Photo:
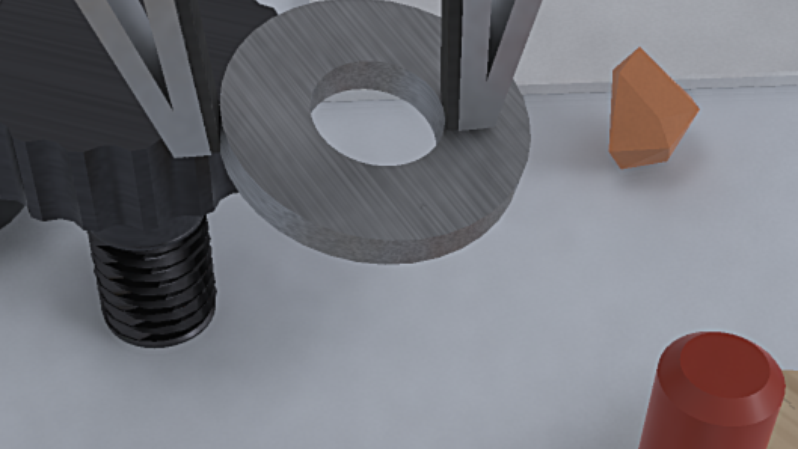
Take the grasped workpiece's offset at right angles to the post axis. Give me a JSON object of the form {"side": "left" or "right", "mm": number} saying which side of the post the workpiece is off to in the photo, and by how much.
{"side": "left", "mm": 36.3}
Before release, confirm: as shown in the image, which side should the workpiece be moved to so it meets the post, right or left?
Right
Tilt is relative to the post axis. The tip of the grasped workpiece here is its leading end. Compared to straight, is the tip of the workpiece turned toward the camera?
No
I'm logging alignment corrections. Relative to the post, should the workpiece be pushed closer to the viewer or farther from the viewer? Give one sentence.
It should be pushed closer to the viewer.
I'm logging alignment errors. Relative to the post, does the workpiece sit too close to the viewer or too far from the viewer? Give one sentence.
It sits too far from the viewer.
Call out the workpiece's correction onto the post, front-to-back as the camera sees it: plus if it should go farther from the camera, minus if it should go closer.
-10.2 mm
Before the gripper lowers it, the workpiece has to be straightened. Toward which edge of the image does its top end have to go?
Left
